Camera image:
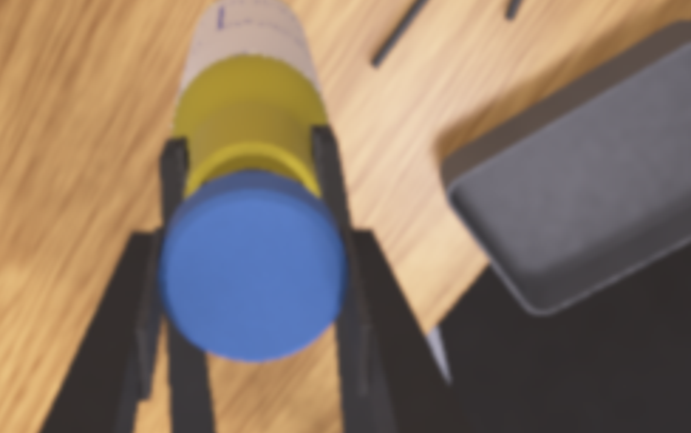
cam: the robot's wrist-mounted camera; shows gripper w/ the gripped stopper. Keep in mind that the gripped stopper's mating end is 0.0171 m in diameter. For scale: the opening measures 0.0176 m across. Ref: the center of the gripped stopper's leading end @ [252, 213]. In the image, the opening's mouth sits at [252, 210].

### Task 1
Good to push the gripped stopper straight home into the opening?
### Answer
Yes. It's lined up and straight, so push it straight in.
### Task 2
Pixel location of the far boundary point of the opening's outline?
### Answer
[253, 263]
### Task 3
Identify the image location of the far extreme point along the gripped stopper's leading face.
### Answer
[253, 257]
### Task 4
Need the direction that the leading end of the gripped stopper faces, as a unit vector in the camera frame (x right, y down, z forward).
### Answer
[-0.08, -0.39, 0.92]
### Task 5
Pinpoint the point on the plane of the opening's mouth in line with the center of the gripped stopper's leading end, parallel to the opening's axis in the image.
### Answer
[252, 209]
